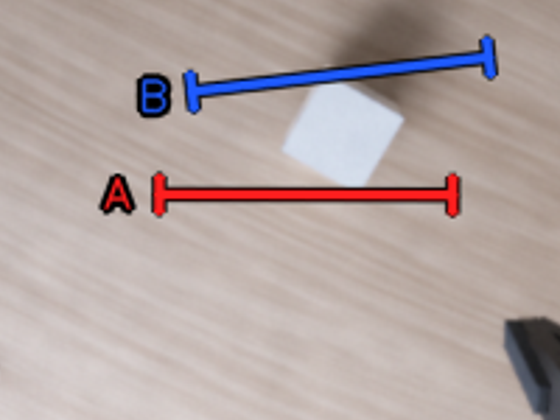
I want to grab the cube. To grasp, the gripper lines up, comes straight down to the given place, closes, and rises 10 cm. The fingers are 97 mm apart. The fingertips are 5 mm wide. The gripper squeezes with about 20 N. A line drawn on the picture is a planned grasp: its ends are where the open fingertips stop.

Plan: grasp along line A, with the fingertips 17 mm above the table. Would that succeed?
No.
